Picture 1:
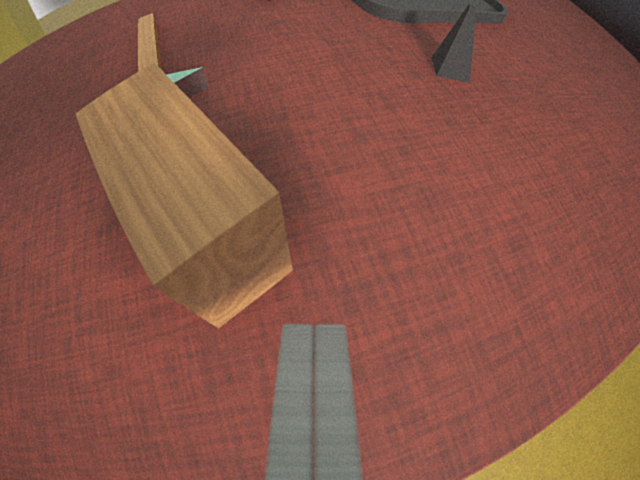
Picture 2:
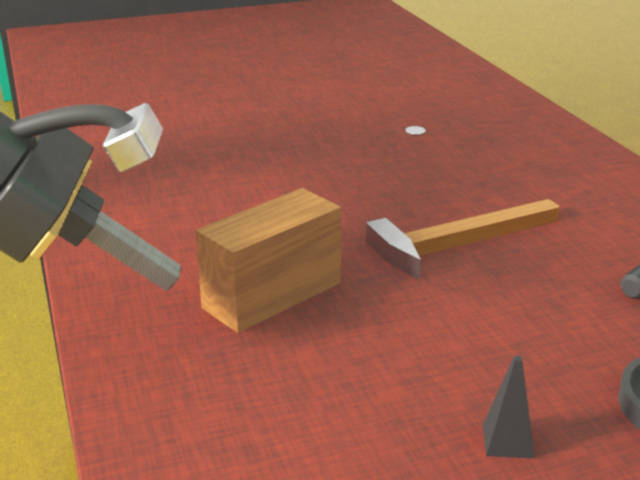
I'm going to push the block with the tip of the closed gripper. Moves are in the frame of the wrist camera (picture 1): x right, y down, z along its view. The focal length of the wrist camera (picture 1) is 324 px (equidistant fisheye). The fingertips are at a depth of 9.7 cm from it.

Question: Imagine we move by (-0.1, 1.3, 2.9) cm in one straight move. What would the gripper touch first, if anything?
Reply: Nothing
